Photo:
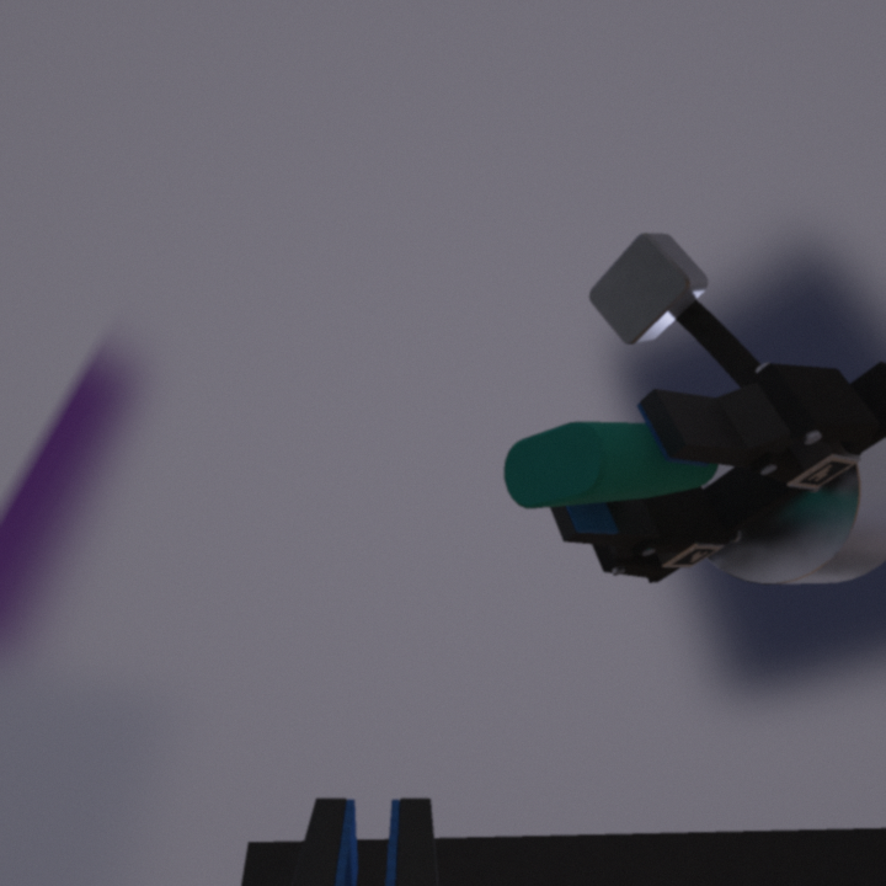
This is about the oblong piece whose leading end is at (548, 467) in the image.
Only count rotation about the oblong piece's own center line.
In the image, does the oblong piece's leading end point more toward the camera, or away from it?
toward
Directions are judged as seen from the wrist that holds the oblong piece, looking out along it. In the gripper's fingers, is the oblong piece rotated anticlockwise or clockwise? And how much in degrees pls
anticlockwise, 22.1°
